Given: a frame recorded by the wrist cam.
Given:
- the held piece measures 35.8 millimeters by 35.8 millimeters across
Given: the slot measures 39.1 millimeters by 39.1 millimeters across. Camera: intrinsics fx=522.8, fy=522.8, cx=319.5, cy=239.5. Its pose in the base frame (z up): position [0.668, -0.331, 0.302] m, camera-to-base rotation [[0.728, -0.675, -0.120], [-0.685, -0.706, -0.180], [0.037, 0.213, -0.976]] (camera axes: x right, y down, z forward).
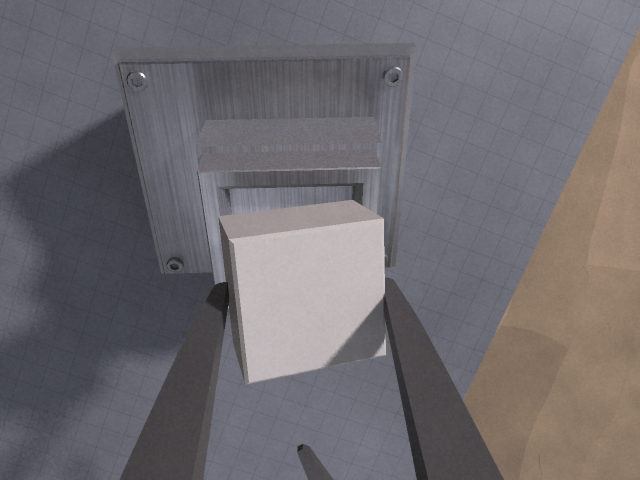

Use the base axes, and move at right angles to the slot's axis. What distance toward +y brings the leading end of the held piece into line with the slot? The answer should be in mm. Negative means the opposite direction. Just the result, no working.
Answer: -5
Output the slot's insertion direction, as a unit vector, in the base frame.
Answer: [0.25, 0.28, -0.93]
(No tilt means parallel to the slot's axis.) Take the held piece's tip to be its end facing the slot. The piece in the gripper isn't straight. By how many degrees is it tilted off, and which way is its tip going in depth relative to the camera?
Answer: 18.1°, tip away from the camera
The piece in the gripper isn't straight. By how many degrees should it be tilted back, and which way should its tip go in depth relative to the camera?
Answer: 18.1°, tip toward the camera
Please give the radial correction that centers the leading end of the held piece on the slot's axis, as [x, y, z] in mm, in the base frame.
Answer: [-4.6, -5.0, -2.8]
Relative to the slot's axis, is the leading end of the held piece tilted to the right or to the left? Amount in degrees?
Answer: left, 13.7°
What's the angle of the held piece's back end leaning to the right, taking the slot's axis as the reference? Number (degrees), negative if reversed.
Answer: +13.7
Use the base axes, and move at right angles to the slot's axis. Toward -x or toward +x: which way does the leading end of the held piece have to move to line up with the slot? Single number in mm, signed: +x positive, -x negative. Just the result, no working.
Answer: -5
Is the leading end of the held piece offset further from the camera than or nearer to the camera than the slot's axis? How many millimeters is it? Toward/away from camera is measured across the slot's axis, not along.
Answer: nearer, 7 mm
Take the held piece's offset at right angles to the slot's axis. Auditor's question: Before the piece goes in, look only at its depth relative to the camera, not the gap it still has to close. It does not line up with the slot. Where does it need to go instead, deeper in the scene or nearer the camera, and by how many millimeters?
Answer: Deeper in the scene, 7 mm
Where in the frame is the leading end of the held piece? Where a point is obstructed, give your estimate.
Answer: [291, 271]
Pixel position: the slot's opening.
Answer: [292, 244]
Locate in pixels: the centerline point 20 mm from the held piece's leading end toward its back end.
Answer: [311, 298]
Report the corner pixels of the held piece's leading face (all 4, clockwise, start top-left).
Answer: [221, 218], [348, 202], [352, 317], [235, 338]
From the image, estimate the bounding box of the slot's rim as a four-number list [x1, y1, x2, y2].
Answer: [223, 188, 356, 294]
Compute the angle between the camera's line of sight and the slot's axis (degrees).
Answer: 35.0°
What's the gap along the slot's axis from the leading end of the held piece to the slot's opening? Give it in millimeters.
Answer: 23 mm
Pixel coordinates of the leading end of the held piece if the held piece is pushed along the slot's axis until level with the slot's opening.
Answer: [291, 225]
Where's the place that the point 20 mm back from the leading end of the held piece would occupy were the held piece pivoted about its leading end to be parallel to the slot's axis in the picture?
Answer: [291, 322]
